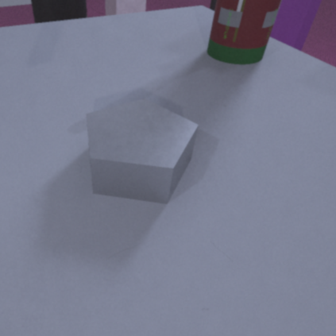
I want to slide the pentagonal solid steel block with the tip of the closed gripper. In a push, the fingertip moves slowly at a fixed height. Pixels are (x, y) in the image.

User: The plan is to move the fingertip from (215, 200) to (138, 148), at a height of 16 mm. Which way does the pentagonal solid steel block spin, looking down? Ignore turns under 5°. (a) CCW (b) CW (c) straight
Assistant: b
